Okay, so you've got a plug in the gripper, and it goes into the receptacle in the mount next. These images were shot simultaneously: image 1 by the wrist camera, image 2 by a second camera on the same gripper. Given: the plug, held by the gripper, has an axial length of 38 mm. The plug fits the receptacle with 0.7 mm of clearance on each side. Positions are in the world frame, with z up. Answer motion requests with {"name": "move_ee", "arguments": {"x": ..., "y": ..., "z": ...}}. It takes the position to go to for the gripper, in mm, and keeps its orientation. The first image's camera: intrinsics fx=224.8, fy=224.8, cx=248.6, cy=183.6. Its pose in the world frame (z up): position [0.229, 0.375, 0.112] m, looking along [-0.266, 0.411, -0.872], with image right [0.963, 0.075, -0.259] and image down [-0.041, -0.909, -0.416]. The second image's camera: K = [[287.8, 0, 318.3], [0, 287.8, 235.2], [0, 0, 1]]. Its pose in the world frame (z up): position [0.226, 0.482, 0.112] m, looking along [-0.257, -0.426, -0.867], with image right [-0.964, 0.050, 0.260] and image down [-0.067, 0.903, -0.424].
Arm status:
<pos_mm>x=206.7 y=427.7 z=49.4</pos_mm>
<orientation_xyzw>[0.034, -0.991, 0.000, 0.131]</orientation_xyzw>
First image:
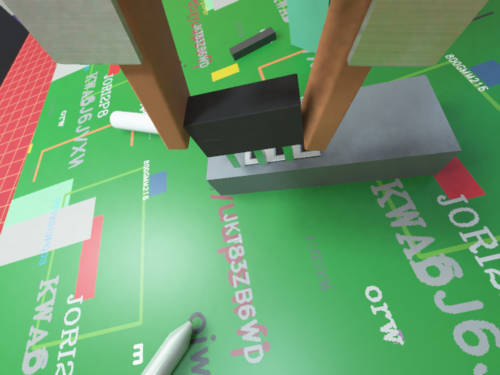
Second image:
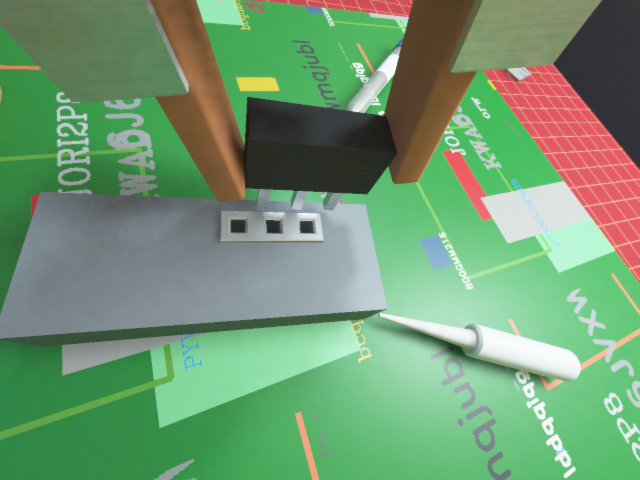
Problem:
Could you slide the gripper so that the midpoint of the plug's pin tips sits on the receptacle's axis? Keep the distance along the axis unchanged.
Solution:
{"name": "move_ee", "arguments": {"x": 214.2, "y": 435.1, "z": 49.4}}
